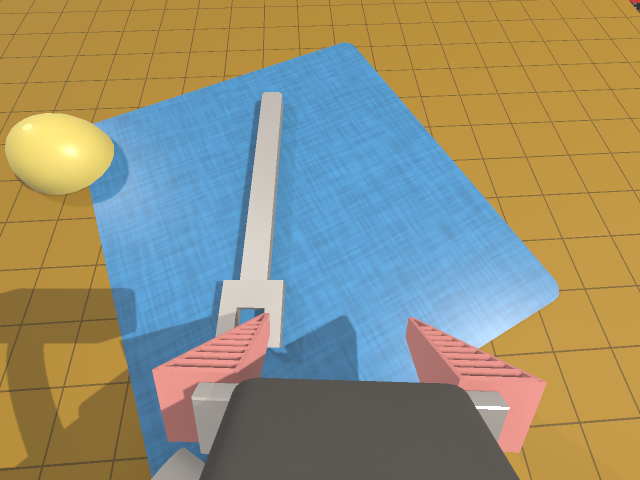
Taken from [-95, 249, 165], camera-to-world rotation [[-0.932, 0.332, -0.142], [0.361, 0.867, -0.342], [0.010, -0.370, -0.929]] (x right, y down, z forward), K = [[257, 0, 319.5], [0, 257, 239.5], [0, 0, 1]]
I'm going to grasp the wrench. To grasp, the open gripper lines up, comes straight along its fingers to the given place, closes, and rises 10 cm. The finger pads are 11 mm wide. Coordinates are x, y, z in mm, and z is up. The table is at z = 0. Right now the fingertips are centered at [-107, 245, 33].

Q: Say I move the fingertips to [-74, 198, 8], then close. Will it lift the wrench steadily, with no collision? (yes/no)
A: yes

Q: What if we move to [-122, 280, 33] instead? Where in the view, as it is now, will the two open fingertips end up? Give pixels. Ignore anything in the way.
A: [324, 387] and [473, 392]

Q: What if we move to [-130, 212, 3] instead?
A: [295, 263] and [398, 266]
